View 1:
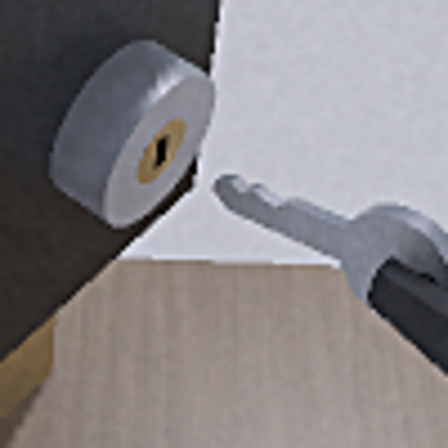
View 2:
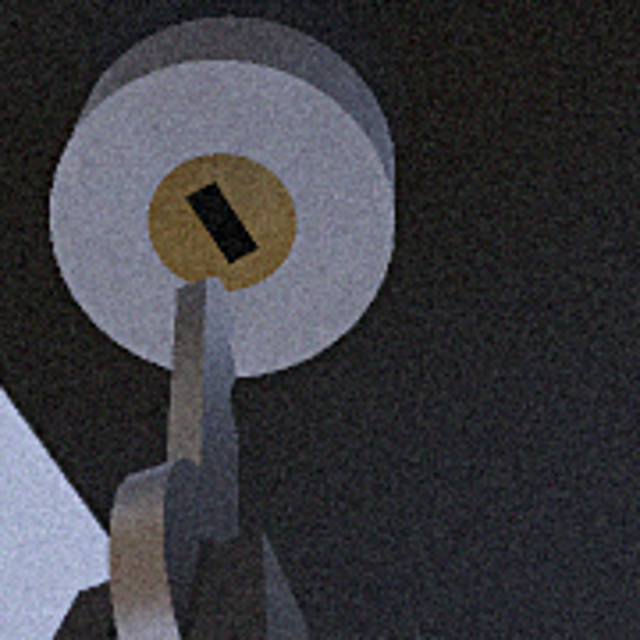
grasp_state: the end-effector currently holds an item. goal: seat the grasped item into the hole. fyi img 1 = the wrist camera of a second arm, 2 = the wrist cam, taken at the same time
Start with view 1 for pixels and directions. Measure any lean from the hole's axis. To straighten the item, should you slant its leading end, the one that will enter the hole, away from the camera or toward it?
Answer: toward
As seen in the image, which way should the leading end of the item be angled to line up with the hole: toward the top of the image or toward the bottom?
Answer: top
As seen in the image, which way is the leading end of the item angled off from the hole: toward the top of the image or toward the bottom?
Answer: bottom
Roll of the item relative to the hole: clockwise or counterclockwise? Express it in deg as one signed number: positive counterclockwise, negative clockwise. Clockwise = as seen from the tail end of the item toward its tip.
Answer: -9
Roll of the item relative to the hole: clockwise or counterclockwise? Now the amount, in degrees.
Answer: Clockwise, 9°
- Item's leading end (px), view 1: [218, 183]
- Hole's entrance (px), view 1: [161, 151]
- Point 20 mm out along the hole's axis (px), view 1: [259, 214]
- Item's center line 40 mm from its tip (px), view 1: [438, 282]
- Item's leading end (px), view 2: [209, 291]
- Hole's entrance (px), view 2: [222, 222]
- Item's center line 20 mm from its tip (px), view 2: [204, 470]
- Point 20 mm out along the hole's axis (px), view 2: [198, 337]
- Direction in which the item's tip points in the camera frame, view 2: [-0.07, -0.43, 0.90]
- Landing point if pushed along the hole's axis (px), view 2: [222, 229]
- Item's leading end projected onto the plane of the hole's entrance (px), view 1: [163, 147]
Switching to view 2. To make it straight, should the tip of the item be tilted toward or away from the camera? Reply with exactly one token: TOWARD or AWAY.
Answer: AWAY
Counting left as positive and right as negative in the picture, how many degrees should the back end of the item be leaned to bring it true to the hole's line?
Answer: 6°
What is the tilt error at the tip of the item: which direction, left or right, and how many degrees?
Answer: Left, 6°
